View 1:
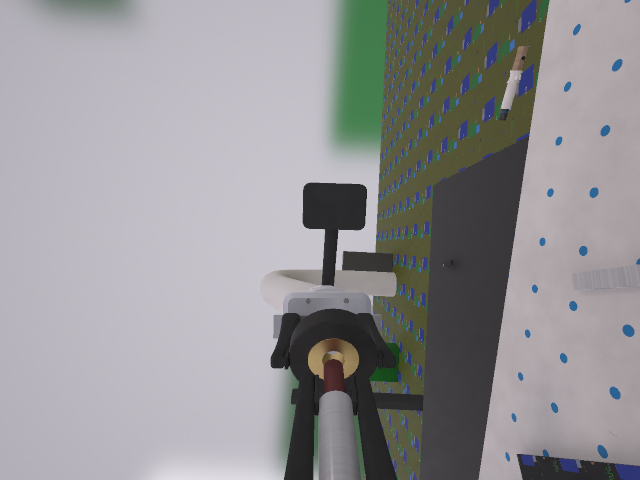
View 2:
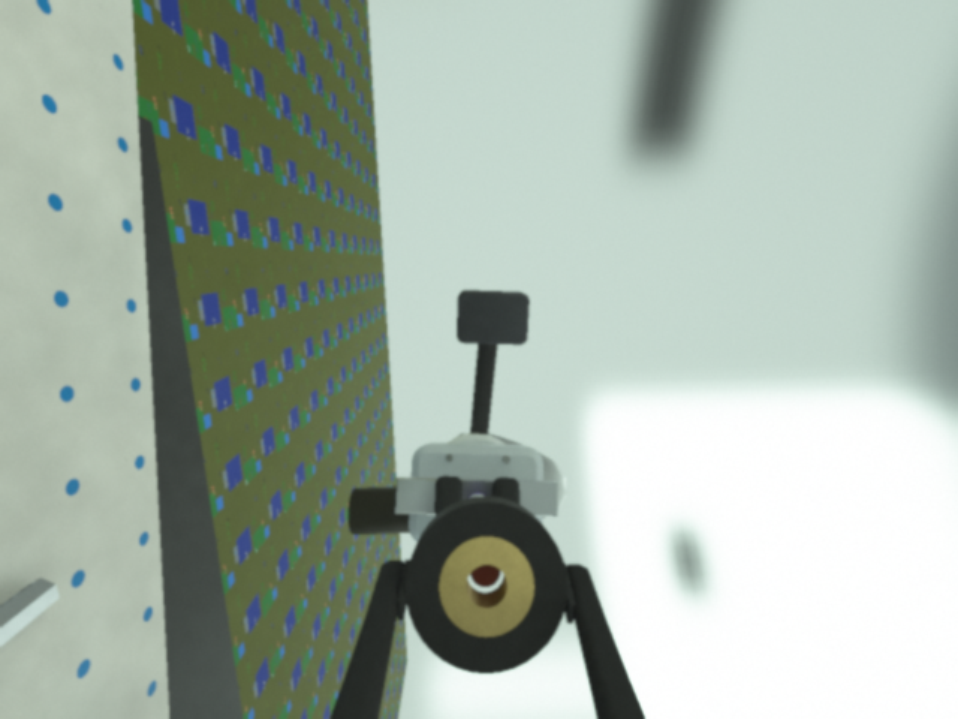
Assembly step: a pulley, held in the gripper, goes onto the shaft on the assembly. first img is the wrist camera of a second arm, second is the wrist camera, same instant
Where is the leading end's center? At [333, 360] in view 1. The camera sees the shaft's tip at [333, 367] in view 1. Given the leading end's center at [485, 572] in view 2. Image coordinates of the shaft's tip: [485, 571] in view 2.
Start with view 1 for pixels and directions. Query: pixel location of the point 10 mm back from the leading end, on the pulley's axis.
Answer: [332, 347]
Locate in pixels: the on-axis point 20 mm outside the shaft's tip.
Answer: [331, 340]
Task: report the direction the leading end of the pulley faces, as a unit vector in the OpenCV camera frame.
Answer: [0.00, 0.32, -0.95]
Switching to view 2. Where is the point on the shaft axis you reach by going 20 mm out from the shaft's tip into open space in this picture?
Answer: [488, 595]
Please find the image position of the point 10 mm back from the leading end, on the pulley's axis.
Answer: [486, 584]
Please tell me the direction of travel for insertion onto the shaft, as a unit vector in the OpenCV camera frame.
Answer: [-0.02, 0.14, 0.99]
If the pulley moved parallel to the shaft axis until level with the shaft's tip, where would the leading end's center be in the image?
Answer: [484, 568]
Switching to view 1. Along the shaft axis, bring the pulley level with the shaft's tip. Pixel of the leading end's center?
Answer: [333, 365]
